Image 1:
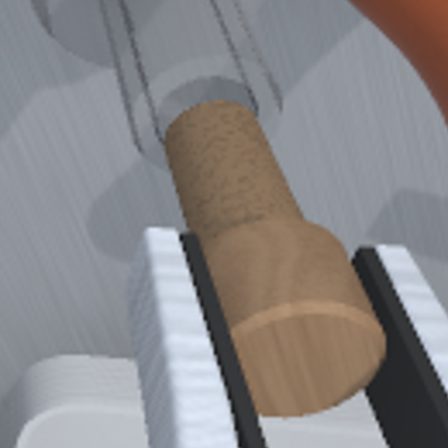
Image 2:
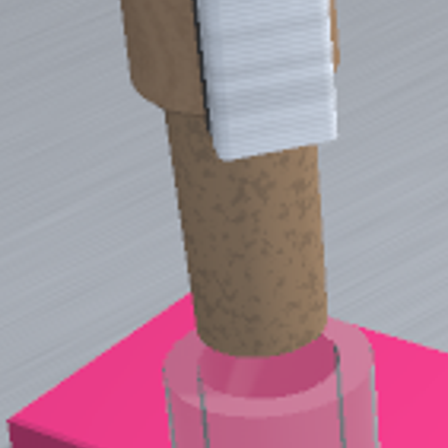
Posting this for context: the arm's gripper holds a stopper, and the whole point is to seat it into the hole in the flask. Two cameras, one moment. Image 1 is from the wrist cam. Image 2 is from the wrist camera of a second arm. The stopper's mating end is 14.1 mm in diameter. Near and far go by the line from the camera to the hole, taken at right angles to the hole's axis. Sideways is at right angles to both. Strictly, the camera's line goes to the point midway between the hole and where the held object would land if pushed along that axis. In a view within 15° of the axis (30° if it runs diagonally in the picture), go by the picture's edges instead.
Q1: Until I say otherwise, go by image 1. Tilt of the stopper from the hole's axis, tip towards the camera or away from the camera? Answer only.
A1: towards
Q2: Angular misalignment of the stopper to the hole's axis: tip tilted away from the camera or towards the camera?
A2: towards
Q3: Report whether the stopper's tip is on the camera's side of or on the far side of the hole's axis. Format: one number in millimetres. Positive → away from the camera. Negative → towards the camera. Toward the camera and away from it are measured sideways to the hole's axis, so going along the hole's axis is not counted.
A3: 0
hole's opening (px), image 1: [205, 118]
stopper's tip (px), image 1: [211, 138]
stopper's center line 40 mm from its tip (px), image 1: [290, 346]
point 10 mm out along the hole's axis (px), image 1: [220, 159]
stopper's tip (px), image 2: [262, 321]
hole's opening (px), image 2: [267, 361]
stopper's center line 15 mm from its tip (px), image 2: [248, 191]
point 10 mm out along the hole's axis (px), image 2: [260, 274]
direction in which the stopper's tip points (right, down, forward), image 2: [0.09, 0.82, 0.57]
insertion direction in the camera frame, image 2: [0.08, 0.84, 0.54]
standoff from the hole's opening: 5 mm
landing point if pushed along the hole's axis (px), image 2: [265, 361]
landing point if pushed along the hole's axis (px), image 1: [204, 119]
